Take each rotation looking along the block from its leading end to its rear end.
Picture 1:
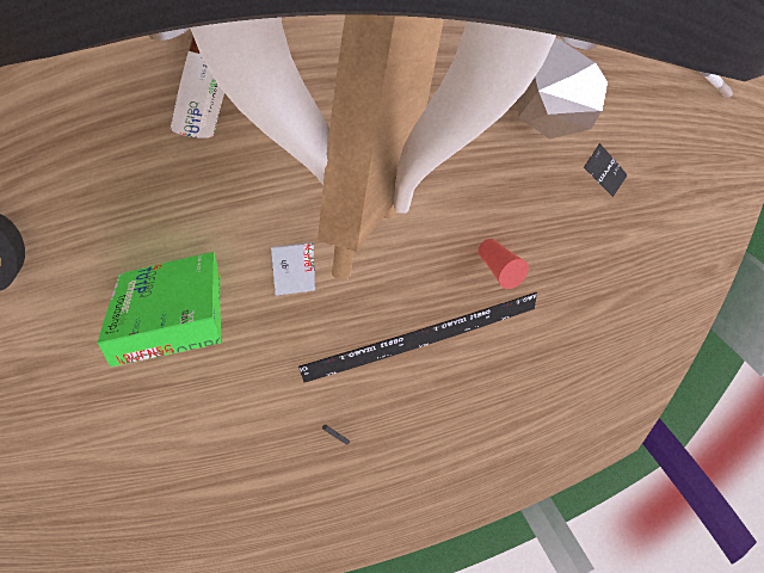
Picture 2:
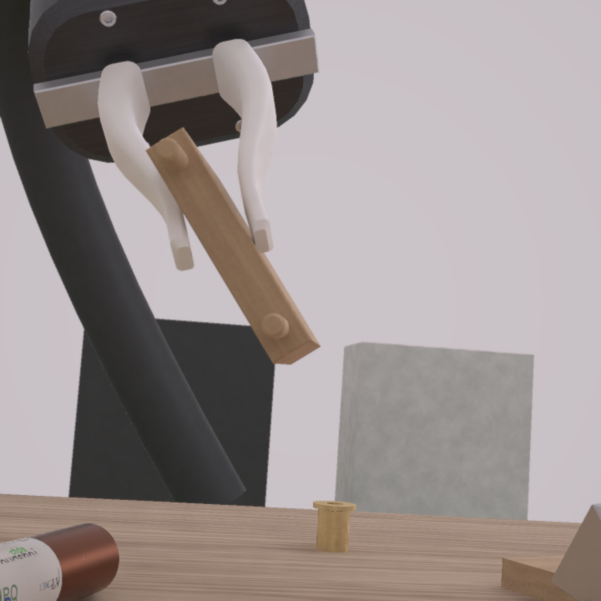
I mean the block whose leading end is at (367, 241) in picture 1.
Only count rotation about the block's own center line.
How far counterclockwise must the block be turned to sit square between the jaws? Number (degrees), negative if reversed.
-18
